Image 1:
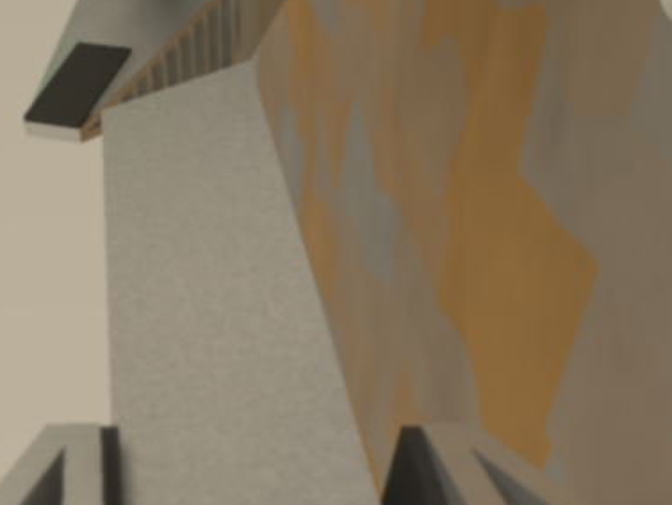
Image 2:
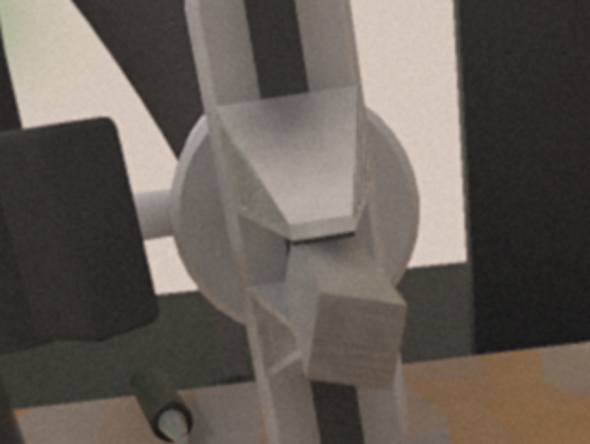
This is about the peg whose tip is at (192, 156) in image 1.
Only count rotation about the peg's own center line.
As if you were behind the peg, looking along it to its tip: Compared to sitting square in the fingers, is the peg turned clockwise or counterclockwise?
Counterclockwise
